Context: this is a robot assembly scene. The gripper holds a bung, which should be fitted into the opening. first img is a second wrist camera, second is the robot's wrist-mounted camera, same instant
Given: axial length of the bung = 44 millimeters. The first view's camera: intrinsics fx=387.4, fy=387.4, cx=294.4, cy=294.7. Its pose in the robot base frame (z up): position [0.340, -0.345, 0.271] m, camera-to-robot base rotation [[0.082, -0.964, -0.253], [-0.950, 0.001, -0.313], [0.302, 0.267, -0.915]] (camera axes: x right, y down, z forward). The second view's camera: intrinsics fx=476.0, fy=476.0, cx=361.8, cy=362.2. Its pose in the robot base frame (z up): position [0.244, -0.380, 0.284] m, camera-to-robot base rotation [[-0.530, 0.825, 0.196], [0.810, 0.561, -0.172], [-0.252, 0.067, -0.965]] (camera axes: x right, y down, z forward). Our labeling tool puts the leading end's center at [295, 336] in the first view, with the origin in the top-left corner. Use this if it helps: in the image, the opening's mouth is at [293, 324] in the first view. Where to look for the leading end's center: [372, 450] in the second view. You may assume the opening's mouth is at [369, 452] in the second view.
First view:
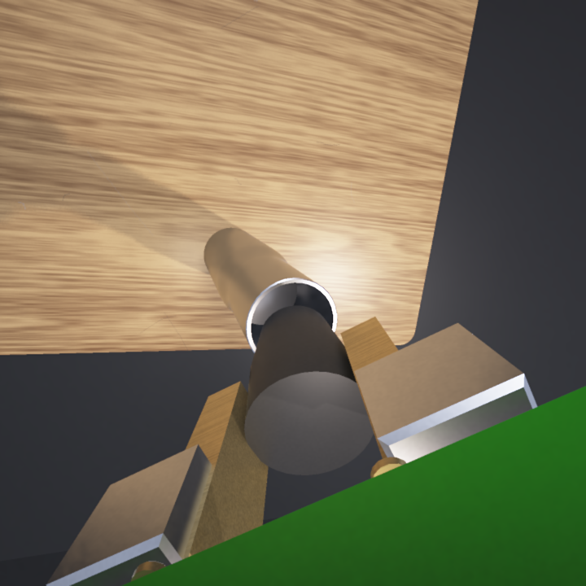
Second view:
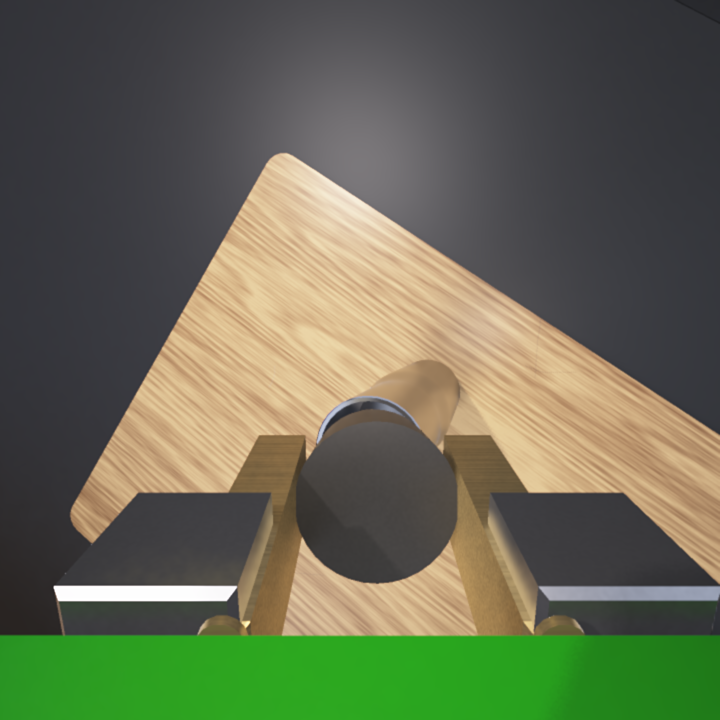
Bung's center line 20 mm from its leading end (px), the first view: [301, 369]
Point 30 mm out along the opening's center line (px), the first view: [324, 359]
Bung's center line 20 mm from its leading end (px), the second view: [373, 469]
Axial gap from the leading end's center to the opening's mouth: 4.8 mm
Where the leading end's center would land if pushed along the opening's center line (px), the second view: [375, 446]
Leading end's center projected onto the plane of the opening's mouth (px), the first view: [291, 332]
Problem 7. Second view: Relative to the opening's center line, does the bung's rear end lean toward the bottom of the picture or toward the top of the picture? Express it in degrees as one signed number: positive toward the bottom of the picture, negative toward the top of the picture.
-1
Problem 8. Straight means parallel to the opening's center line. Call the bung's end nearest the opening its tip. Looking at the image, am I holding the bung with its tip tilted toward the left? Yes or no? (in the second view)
Yes
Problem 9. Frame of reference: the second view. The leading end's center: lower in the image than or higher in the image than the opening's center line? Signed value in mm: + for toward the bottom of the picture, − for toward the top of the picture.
-1.9
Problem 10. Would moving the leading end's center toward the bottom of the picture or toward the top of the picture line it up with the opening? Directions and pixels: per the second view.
Down
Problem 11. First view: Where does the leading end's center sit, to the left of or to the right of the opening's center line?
Left
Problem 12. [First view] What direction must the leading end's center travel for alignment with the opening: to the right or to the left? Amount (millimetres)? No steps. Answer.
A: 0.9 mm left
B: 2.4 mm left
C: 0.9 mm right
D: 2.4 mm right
C
